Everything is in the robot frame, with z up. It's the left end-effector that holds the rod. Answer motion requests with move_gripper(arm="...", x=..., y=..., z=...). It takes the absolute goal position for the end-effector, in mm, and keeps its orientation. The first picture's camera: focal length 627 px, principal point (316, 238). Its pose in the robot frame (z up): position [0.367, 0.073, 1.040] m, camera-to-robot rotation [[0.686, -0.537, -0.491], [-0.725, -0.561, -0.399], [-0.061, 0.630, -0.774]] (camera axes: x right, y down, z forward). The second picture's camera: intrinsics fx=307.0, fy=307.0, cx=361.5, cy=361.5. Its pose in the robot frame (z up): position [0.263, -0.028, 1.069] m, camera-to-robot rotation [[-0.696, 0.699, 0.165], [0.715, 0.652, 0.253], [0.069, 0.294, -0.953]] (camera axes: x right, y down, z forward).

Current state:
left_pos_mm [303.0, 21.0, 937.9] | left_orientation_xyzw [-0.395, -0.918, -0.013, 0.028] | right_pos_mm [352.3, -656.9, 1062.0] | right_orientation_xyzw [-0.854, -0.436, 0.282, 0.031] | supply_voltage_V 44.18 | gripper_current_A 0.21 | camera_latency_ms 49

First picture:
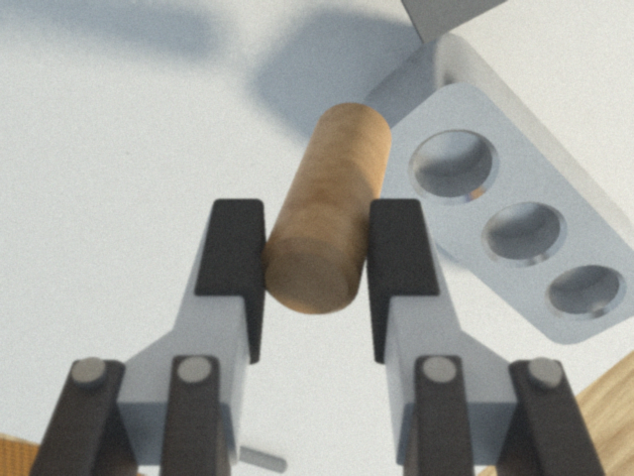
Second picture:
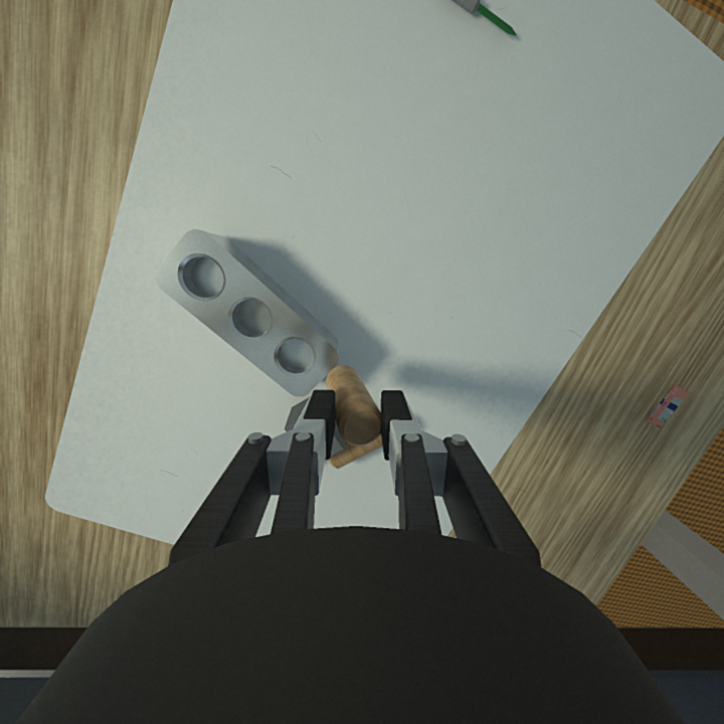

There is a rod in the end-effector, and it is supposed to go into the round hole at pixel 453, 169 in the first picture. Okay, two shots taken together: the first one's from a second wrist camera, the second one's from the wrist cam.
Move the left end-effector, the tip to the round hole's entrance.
move_gripper(arm="left", x=312.7, y=-7.9, z=932.9)
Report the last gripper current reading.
0.21 A
